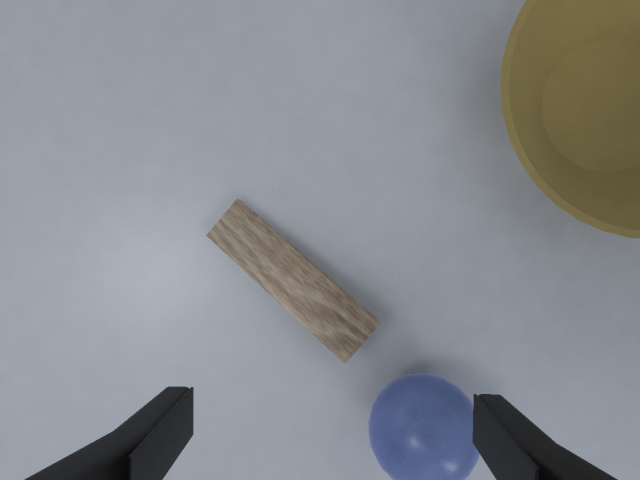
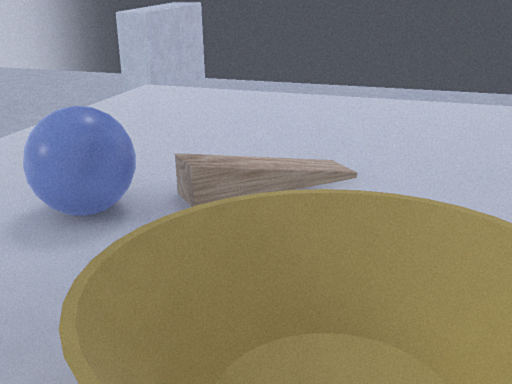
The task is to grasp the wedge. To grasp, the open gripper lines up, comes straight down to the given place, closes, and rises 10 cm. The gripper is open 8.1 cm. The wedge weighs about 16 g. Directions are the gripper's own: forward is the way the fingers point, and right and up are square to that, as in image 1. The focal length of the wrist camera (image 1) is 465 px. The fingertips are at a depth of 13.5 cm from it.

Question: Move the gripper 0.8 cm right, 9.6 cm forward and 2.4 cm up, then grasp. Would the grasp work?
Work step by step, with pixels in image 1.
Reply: Open fingertips: [268, 287] and [433, 290]
Their height above the table: 0.6 cm
Way in: a finger hits the wedge at [266, 291].
Answer: No
